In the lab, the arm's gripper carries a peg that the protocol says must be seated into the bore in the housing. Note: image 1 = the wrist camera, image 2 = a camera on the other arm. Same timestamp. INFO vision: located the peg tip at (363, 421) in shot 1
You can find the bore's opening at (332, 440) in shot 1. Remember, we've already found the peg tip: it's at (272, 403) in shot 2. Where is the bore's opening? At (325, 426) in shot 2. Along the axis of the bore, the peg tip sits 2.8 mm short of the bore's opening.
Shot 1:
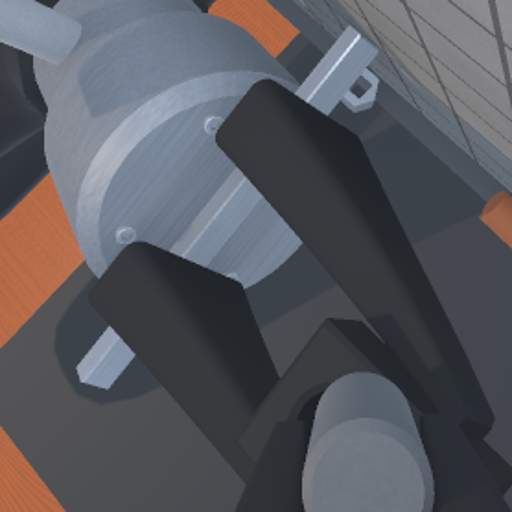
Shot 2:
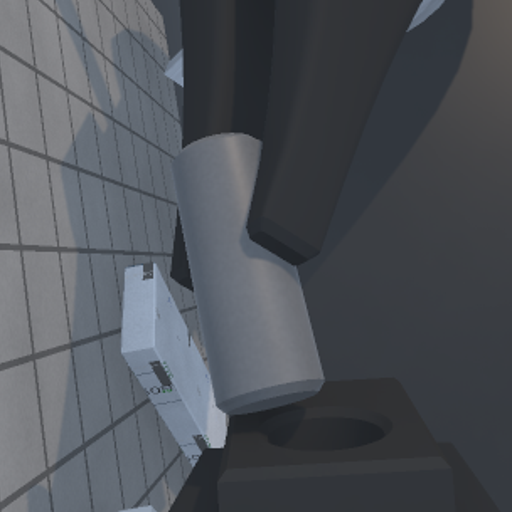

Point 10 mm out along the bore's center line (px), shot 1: (306, 446)
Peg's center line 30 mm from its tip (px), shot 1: (366, 470)
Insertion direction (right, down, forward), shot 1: [0.43, 0.29, 0.85]
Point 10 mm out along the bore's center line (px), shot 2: (319, 351)
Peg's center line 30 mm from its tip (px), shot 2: (229, 205)
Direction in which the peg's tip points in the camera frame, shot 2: [0.22, 0.88, -0.43]
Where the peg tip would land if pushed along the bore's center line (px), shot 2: (274, 423)
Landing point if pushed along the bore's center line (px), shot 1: (369, 420)
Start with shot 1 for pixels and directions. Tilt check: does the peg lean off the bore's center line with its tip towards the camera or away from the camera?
Away
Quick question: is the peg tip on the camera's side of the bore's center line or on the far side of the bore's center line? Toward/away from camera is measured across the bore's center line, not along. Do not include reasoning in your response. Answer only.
Camera's side
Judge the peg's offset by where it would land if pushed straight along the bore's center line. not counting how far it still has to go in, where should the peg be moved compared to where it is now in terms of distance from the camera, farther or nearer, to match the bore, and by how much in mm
farther, 7.2 mm
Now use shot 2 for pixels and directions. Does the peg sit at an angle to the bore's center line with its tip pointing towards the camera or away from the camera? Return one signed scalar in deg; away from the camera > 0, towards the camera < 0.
-22
